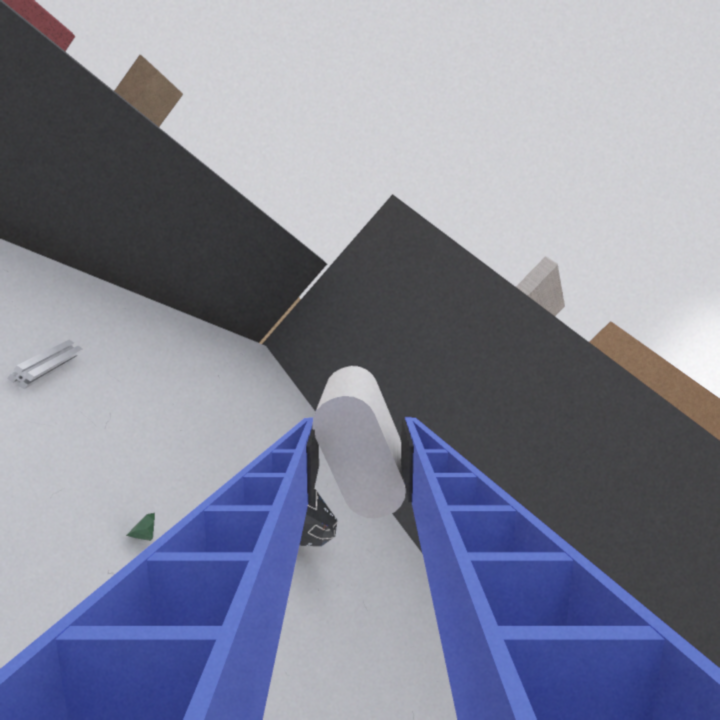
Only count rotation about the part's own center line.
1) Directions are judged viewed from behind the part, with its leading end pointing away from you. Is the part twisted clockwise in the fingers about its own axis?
No
